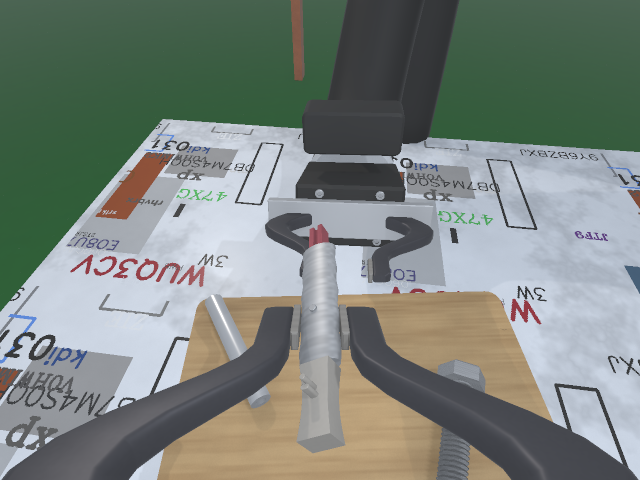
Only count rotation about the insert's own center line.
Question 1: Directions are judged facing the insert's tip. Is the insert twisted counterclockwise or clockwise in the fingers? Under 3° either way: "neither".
Clockwise
